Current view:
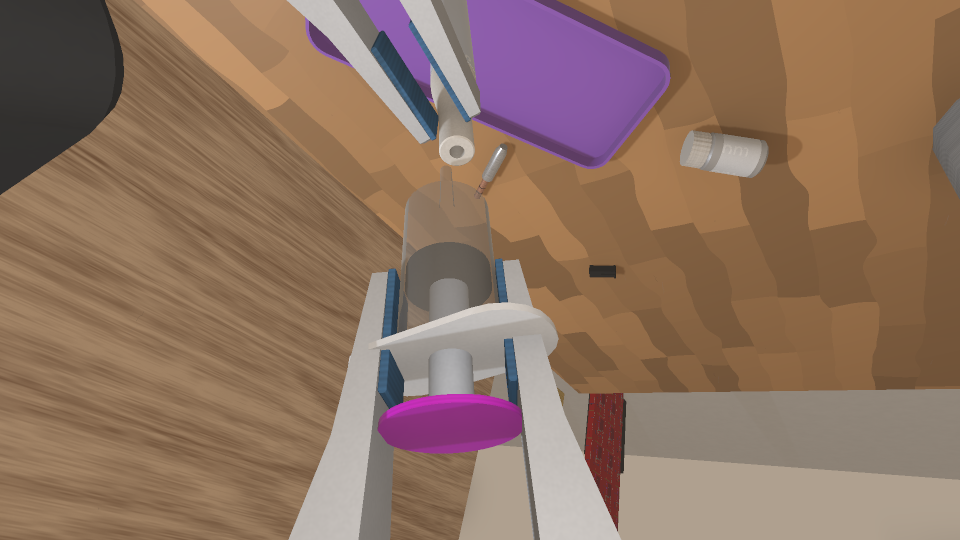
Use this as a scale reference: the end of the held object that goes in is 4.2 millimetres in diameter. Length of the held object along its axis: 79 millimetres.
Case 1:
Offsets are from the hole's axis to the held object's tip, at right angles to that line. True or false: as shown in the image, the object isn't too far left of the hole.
False
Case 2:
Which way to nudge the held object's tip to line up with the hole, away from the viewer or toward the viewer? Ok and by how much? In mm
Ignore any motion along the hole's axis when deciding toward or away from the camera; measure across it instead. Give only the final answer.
6 mm toward
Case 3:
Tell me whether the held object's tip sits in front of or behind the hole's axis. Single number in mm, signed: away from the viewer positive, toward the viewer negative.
6
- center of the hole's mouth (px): [457, 151]
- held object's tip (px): [446, 169]
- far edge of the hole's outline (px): [457, 158]
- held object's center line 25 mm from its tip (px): [447, 228]
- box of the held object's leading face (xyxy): [440, 165, 451, 174]
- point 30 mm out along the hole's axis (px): [460, 223]
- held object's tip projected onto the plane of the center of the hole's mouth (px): [446, 167]
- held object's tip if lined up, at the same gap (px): [457, 154]
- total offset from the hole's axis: 7 mm
